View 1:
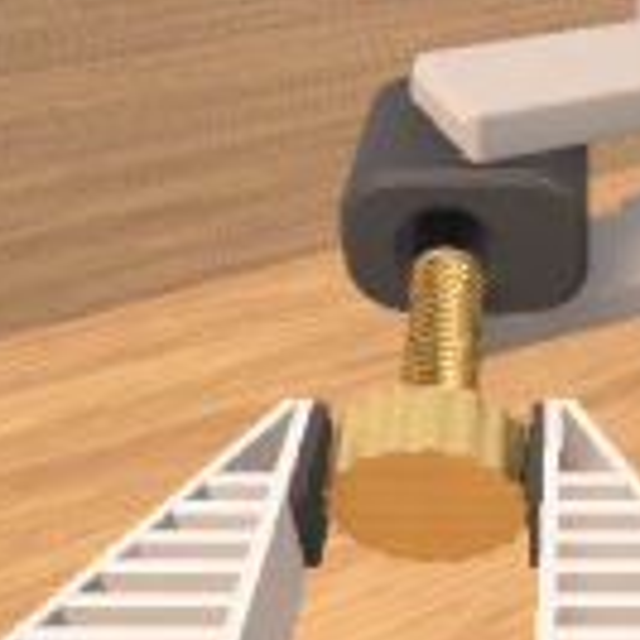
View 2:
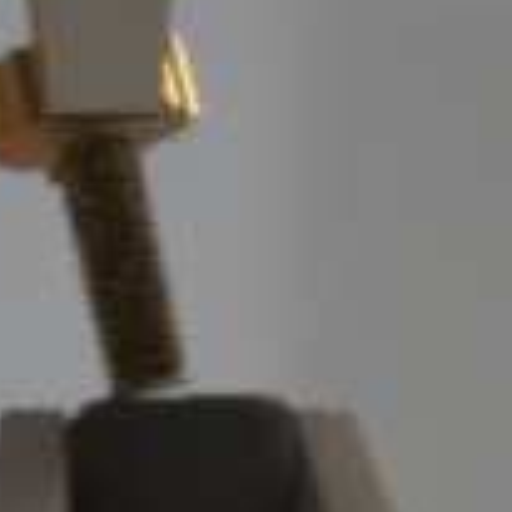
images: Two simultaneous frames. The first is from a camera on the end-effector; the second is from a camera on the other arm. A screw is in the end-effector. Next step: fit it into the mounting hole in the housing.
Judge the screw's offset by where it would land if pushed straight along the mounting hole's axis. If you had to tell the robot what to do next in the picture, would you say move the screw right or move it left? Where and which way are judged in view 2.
I'd say move it right.
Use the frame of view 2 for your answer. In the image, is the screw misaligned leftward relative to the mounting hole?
Yes
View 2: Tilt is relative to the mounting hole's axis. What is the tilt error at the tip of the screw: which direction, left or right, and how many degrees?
Right, 11°
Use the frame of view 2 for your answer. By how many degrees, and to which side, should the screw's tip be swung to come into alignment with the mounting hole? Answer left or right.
11 degrees, left
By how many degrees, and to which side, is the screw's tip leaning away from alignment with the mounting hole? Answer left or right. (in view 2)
11 degrees, right
